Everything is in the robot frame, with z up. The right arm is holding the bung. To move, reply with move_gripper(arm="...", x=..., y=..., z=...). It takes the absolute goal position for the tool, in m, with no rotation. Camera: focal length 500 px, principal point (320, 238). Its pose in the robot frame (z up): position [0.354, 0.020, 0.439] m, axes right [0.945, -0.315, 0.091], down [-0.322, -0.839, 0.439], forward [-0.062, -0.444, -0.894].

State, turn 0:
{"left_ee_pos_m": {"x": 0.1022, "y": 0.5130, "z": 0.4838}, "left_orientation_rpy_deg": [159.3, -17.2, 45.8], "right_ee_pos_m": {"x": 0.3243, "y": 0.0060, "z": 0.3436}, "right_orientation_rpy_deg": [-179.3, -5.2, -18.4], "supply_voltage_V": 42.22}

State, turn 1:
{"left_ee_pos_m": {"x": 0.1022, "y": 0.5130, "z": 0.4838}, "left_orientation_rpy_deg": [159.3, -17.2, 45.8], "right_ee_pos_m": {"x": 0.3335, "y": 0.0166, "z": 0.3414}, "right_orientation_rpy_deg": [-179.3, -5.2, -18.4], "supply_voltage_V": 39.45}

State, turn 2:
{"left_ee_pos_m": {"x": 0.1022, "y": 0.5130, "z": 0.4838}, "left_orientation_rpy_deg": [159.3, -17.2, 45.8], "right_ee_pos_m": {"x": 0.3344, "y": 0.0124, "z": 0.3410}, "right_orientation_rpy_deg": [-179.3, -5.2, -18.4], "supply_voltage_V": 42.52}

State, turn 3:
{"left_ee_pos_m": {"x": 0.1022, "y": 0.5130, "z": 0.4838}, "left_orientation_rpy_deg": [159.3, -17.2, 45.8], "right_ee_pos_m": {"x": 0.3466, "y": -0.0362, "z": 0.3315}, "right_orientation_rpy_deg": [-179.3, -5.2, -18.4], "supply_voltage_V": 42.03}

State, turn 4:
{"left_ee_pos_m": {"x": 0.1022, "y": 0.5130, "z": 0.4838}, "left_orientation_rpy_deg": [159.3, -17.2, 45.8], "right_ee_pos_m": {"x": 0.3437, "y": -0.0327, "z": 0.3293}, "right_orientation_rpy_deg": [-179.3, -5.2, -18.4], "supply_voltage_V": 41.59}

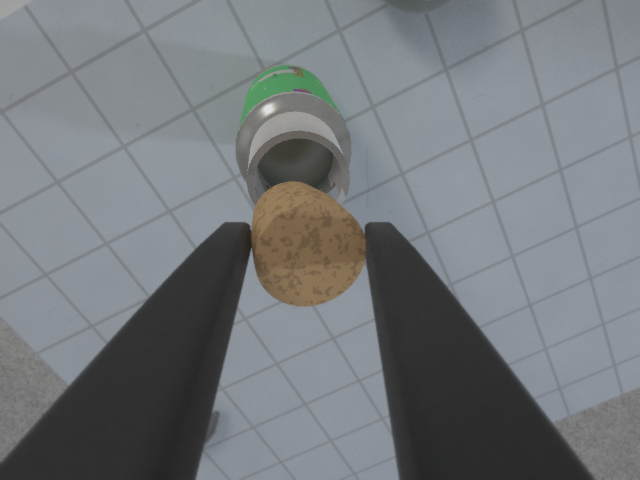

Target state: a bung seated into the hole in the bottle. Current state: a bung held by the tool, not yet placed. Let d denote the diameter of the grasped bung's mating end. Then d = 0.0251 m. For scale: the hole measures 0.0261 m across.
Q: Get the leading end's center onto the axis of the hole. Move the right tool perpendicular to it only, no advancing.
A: move_gripper(arm="right", x=0.3483, y=-0.0289, z=0.3293)
